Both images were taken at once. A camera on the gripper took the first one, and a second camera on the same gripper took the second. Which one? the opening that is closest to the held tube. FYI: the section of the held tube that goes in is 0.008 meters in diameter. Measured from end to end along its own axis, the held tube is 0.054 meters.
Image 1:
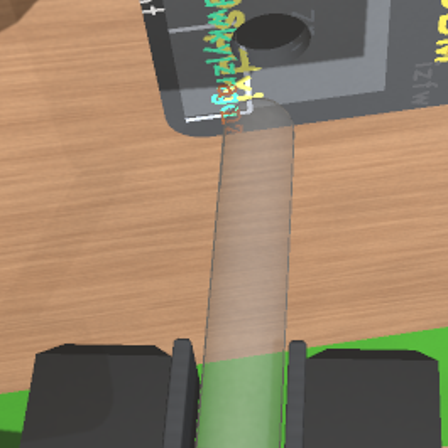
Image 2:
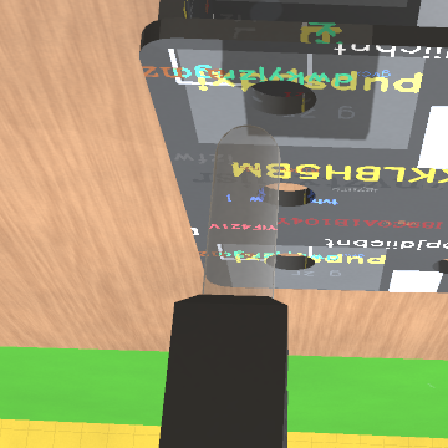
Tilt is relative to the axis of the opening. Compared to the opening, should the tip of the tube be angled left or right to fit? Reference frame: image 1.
Left.
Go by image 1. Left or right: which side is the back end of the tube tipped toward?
Left
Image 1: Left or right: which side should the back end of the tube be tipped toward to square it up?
Right
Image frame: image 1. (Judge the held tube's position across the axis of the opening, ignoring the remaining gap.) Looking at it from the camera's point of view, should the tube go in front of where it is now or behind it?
front
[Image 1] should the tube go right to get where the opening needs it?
yes
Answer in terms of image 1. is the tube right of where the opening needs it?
no
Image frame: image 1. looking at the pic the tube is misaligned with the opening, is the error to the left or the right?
to the left
